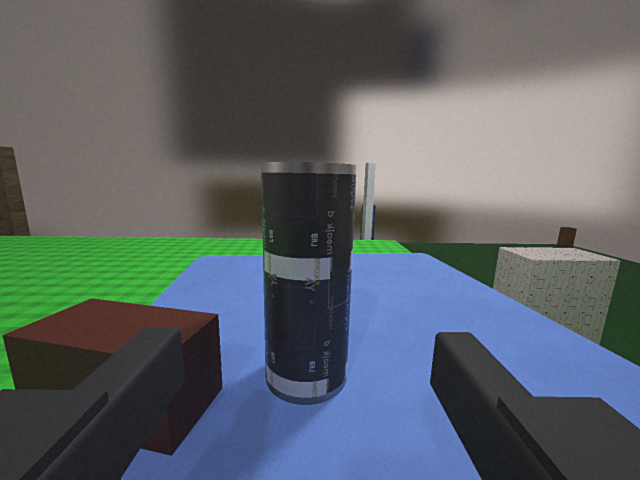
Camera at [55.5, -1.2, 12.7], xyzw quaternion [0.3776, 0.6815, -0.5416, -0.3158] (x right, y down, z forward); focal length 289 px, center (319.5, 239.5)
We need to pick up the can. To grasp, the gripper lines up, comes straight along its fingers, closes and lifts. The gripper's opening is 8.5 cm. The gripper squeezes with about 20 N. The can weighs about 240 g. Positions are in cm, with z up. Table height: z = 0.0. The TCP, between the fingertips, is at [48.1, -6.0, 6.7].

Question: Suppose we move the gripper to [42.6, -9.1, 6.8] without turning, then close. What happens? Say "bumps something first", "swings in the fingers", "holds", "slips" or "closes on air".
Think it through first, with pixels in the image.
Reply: Open fingertips: [239, 284] and [391, 286]
Their height above the table: 6.8 cm
Way in: clear.
The fingers overlap it by 1.1 cm from their tips.
They meet a corner or a slope.
That's too steep for friction to hold.
Answer: slips

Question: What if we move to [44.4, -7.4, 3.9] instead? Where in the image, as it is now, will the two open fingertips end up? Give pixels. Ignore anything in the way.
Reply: [238, 358] and [410, 361]

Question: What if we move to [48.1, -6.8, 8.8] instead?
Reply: [165, 290] and [414, 295]
